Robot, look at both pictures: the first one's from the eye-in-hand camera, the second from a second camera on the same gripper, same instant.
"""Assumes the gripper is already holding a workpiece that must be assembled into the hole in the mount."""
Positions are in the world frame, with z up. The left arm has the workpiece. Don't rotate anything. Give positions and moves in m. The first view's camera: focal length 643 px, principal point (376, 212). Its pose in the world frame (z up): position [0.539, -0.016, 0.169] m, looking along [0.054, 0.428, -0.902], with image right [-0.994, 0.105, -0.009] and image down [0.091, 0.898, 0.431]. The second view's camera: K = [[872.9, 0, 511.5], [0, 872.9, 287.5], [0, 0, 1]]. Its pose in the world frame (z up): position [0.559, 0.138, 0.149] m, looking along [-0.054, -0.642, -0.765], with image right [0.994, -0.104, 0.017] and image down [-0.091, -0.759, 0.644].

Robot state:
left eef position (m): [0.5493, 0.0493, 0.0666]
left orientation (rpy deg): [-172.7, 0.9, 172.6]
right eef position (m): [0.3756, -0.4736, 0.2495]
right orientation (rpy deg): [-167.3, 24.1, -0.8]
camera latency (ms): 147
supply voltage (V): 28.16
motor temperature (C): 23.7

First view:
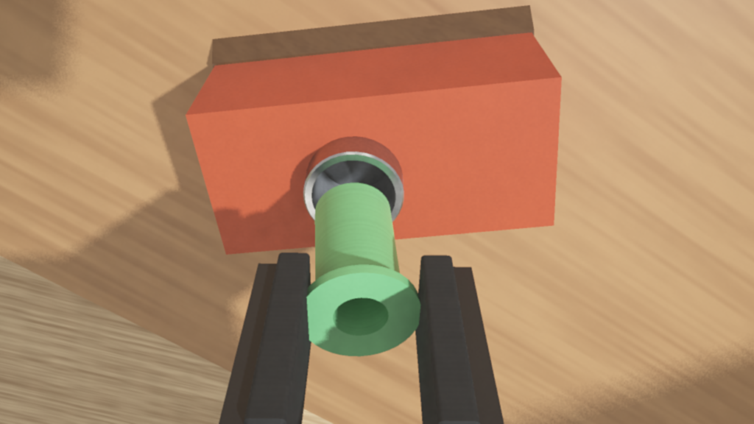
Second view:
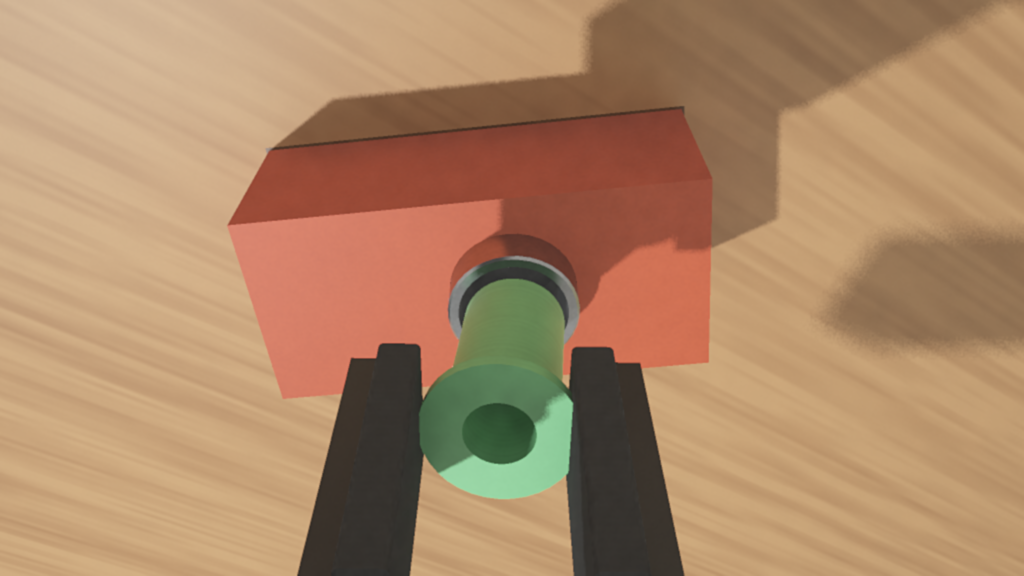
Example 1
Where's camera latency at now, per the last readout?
147 ms
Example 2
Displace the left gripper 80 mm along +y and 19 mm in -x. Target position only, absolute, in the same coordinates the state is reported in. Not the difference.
[0.5303, 0.1293, 0.0666]
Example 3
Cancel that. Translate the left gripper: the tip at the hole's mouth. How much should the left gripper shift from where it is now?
[-0.0002, -0.0018, -0.0043]
